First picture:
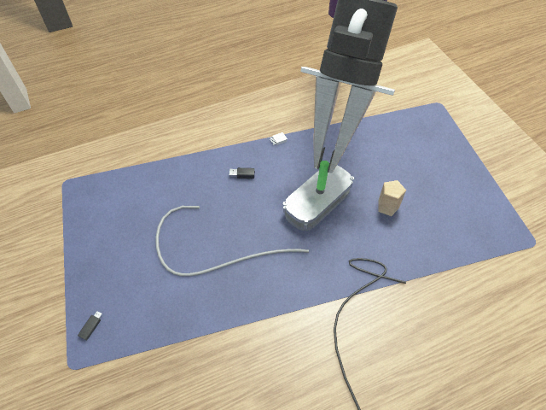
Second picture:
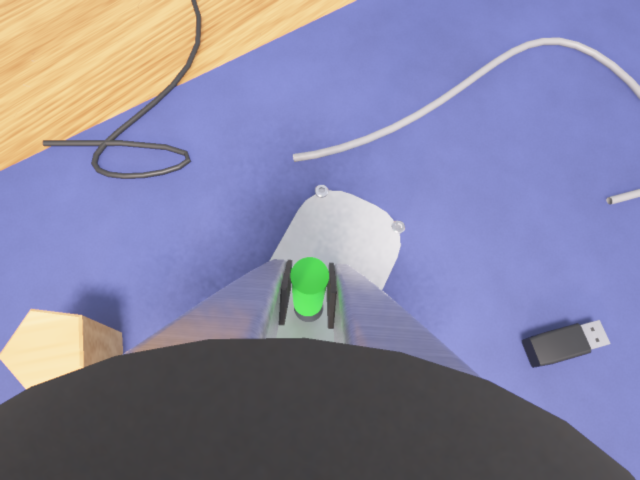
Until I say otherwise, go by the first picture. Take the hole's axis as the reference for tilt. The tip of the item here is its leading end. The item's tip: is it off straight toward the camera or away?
Toward, by 3°.

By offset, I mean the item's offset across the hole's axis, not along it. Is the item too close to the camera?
Yes.

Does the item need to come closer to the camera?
No.

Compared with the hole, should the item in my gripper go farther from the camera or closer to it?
It should go farther from the camera.
